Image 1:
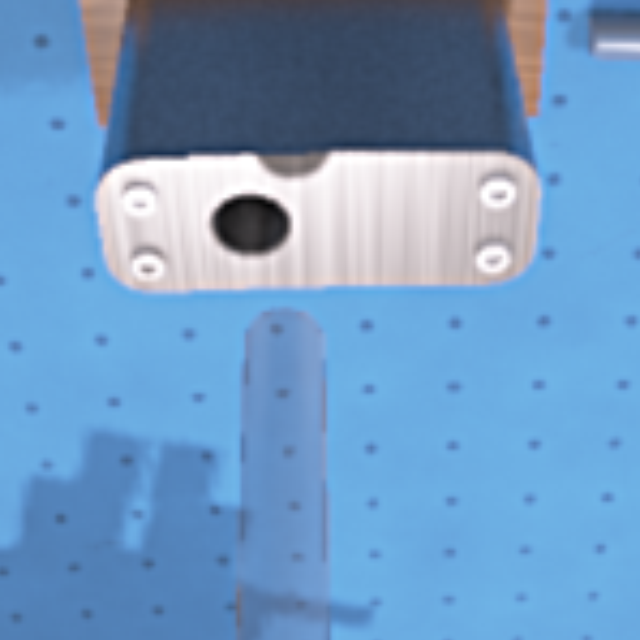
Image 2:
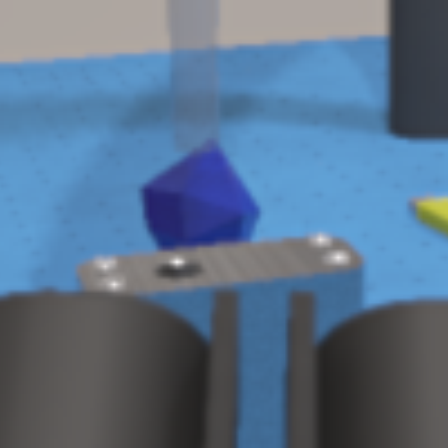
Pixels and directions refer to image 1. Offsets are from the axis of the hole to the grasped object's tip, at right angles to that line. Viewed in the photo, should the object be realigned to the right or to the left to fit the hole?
Left
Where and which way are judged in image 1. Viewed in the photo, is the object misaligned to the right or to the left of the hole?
Right
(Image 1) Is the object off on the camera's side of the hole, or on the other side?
the camera's side
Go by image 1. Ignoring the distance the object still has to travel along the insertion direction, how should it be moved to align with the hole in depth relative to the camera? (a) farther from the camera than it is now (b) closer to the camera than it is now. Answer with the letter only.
a
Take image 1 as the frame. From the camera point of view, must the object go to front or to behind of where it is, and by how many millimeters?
To behind, 2.2 mm
